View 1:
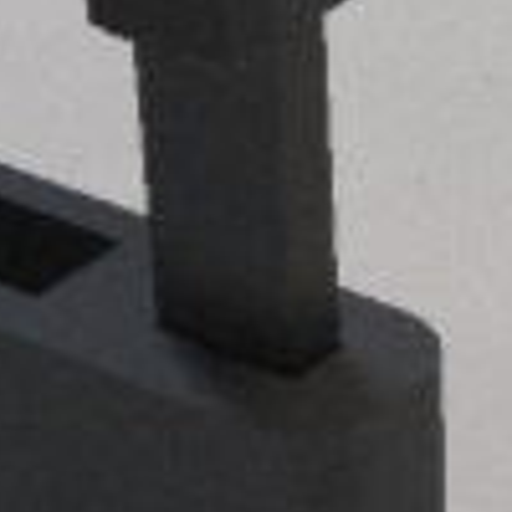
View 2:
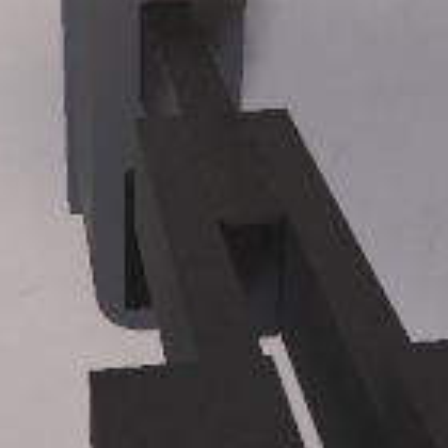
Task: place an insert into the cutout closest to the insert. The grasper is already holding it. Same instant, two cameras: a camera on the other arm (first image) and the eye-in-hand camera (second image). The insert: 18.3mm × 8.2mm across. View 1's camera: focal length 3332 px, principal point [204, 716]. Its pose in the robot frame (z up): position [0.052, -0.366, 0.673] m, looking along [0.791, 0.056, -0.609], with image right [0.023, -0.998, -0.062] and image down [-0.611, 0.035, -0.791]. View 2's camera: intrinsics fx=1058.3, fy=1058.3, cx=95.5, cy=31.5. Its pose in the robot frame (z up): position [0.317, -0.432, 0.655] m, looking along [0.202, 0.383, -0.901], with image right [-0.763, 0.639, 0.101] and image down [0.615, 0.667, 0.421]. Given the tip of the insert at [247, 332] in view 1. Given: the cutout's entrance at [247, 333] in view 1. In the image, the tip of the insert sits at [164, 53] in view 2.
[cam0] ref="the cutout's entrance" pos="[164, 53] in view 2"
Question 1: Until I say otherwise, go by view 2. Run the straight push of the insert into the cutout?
Yes. It's lined up and straight, so slide it straight in.
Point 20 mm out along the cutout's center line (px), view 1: [236, 160]
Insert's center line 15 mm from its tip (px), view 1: [239, 203]
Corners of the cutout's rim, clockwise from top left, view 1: [152, 325], [205, 290], [344, 342], [292, 379]
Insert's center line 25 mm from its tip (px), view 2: [192, 127]
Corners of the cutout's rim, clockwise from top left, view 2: [140, 4], [190, 1], [188, 99], [140, 102]
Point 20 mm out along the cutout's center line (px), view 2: [185, 110]
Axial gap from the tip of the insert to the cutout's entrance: 0.02 cm
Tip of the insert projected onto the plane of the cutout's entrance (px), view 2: [164, 52]
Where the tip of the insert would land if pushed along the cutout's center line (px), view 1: [248, 334]
